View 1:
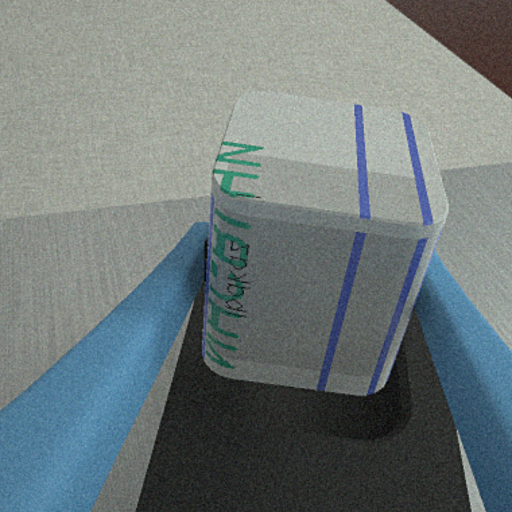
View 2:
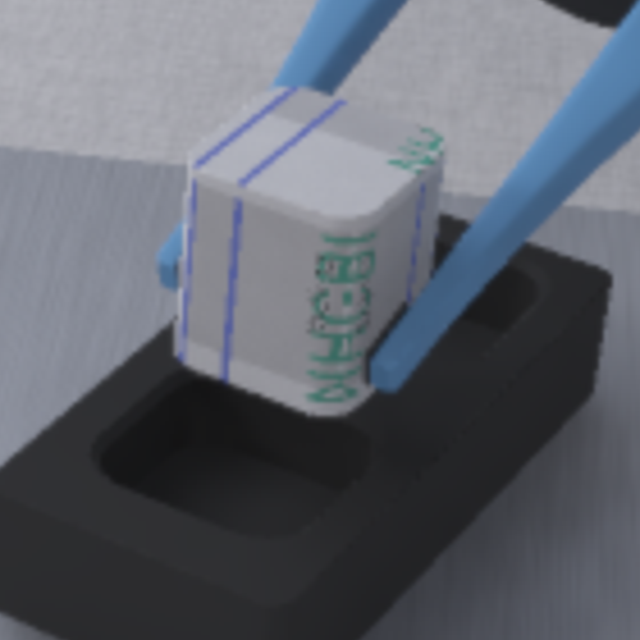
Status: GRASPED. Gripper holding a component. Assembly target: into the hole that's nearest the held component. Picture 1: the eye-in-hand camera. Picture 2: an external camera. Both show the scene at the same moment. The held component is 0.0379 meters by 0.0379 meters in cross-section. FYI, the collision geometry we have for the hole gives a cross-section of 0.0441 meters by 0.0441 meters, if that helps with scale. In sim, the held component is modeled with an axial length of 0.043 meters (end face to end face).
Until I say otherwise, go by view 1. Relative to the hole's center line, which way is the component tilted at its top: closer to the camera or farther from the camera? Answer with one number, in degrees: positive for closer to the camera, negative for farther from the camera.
0
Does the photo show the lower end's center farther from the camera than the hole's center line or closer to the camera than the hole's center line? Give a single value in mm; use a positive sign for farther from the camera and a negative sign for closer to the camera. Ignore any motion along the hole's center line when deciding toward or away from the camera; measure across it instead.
-9.6
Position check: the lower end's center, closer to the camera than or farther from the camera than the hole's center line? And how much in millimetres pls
closer, 9.6 mm
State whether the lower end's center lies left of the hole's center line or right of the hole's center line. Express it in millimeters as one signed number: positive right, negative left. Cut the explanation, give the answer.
-4.9
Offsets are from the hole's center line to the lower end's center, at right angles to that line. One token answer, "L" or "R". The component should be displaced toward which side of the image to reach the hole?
R
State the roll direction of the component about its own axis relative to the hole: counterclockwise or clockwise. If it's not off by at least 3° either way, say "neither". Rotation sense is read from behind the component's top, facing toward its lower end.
neither
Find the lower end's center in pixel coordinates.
(299, 314)
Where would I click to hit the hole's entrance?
(313, 349)
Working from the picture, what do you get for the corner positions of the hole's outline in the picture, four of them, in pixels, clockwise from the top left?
(238, 276), (392, 298), (407, 440), (210, 414)
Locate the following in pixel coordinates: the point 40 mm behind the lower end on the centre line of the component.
(329, 160)
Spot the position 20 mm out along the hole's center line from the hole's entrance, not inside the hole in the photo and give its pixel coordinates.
(326, 292)
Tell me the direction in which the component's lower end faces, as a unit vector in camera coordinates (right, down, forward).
[-0.13, 0.80, 0.58]
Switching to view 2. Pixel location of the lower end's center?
(298, 345)
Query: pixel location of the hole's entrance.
(239, 447)
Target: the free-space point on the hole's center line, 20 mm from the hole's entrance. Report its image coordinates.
(246, 361)
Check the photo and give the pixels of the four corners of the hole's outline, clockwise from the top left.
(80, 462), (200, 358), (395, 433), (281, 544)
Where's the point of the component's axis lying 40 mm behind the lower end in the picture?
(317, 161)
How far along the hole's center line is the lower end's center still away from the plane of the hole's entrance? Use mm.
21.1 mm
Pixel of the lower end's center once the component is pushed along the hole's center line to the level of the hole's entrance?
(289, 436)
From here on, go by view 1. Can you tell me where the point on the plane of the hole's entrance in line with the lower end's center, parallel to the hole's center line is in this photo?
(287, 375)
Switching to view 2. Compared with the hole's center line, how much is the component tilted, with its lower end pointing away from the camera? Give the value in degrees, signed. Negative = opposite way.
0
